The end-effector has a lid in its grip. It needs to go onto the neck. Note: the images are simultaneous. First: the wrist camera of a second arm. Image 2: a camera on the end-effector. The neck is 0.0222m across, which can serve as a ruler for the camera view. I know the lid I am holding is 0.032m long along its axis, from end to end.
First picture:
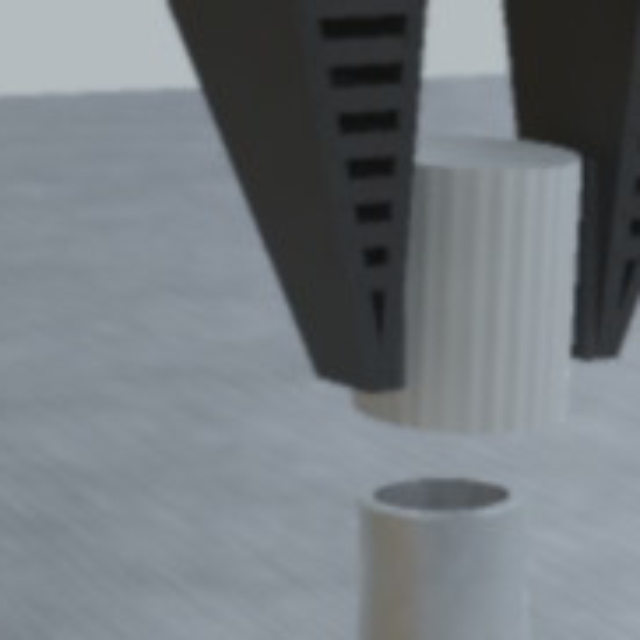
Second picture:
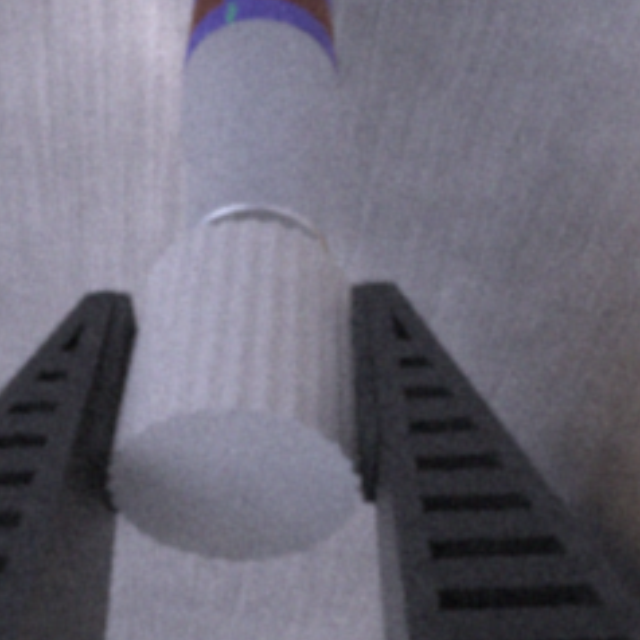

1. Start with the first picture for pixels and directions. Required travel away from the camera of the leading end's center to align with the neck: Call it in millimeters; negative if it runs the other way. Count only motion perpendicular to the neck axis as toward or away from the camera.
3.3
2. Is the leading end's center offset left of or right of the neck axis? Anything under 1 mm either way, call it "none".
Right
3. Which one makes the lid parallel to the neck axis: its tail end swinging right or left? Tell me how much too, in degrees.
Left, 3°
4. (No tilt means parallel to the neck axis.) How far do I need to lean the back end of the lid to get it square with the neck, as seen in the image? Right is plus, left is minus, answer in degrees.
-3°
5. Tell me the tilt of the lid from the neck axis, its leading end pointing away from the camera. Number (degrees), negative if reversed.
1
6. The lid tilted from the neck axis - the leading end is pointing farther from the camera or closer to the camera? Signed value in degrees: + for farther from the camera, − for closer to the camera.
1
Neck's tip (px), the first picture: (441,494)
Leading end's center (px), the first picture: (459,407)
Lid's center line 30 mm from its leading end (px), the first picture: (468,168)
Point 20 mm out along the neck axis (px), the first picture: (438,341)
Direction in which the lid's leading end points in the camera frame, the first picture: [-0.06, 0.90, 0.42]
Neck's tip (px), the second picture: (255,264)
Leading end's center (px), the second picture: (250,301)
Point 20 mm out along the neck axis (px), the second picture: (252,364)
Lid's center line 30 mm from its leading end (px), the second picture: (235,477)
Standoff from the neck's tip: 12.2 mm
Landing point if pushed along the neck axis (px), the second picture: (252,243)
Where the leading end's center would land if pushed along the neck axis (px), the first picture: (460,500)
